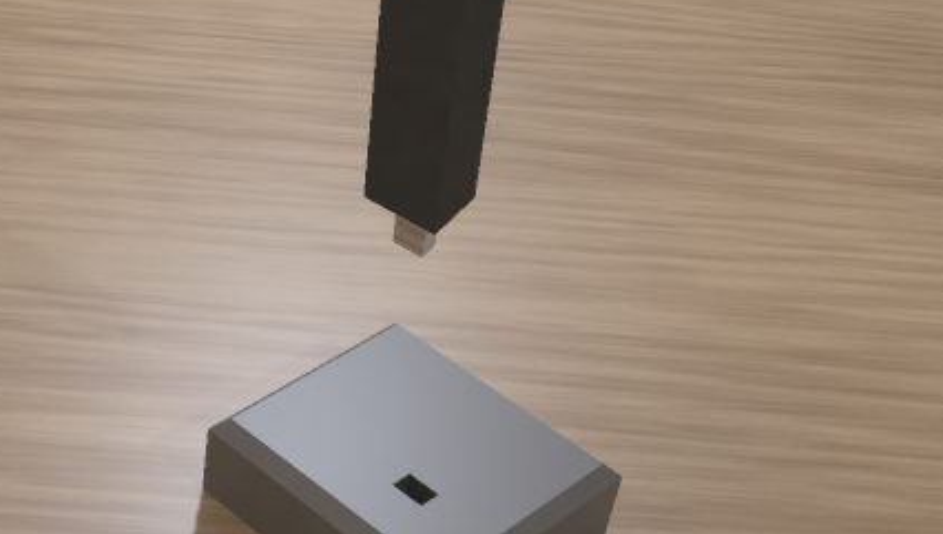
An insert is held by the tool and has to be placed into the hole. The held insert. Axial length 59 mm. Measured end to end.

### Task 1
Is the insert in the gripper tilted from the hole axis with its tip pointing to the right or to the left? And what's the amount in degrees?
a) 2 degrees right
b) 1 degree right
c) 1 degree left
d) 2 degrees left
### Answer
a
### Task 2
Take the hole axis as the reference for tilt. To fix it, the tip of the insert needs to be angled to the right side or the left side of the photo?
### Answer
It needs to be angled to the left side.
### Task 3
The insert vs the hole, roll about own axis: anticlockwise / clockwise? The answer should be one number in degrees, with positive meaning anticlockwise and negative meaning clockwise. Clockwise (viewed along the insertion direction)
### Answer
+8
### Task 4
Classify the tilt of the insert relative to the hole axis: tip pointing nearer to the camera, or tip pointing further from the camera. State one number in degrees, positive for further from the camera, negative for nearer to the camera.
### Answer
+9
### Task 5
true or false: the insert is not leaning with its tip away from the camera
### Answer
false
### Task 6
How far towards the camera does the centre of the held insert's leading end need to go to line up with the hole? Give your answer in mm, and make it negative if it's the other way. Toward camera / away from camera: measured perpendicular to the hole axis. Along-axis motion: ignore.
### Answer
+4.5
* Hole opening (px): (415, 489)
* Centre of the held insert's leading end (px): (413, 244)
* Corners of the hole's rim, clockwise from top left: (393, 484), (409, 474), (437, 494), (421, 505)
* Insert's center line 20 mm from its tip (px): (430, 99)
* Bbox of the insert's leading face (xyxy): [392, 230, 434, 258]
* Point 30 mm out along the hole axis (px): (456, 284)
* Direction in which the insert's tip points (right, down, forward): [0.00, 0.64, 0.77]
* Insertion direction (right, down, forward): [-0.07, 0.74, 0.66]
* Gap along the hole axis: 31.0 mm
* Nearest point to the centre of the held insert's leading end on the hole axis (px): (457, 277)
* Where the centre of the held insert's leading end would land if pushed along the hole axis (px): (376, 456)
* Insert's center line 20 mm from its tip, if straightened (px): (442, 82)
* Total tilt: 9 degrees
